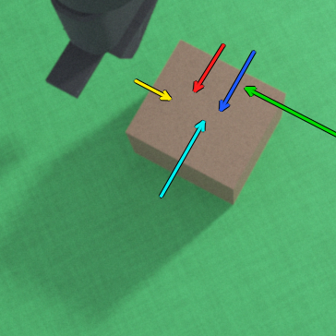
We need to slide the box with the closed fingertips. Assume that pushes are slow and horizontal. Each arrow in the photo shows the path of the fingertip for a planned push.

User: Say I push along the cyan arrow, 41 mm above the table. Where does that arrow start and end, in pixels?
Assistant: From (161, 196) to (203, 122)

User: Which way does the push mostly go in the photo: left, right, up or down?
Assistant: up

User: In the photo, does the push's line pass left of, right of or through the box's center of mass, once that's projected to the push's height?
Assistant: Through it

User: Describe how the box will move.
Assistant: It slides along with almost no turn.
